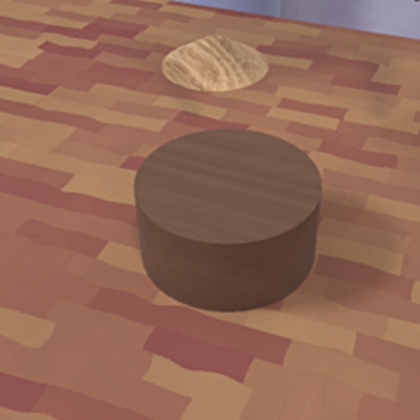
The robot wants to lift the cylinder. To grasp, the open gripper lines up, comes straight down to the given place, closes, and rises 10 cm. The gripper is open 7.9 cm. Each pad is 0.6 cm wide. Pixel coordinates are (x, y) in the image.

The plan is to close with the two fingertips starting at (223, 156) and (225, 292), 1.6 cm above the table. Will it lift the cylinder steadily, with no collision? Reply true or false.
true
